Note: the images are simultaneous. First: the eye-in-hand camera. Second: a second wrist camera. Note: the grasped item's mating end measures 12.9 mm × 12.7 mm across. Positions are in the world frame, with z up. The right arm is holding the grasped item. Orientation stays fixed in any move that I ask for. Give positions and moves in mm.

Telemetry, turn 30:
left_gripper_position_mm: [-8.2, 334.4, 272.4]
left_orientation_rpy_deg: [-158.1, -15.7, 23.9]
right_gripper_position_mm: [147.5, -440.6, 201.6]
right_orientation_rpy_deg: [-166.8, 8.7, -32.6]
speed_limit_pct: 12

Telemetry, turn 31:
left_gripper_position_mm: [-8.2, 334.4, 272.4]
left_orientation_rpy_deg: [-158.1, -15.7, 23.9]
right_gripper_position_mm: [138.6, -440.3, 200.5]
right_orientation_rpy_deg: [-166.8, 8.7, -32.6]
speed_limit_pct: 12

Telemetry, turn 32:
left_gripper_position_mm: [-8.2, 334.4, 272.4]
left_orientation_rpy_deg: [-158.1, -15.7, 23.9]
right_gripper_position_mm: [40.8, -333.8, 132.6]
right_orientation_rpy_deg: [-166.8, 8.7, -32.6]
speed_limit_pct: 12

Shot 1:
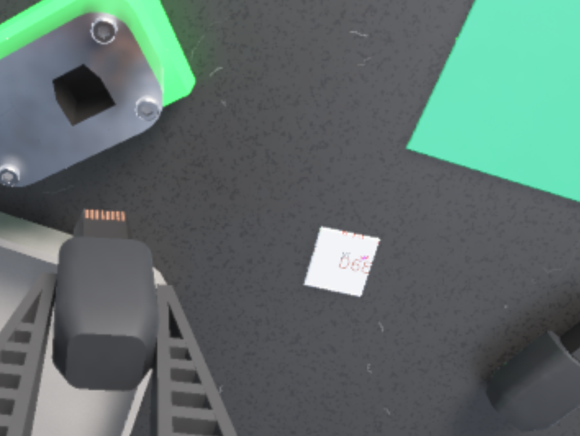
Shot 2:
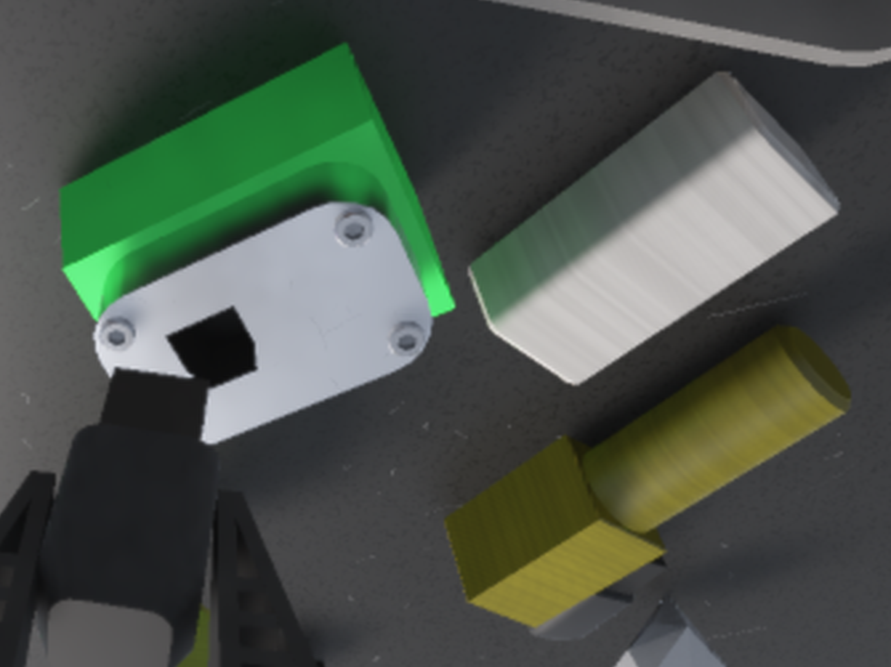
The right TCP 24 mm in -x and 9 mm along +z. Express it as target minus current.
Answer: [-24.0, 0.0, 9.0]
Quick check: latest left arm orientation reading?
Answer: [-158.1, -15.7, 23.9]
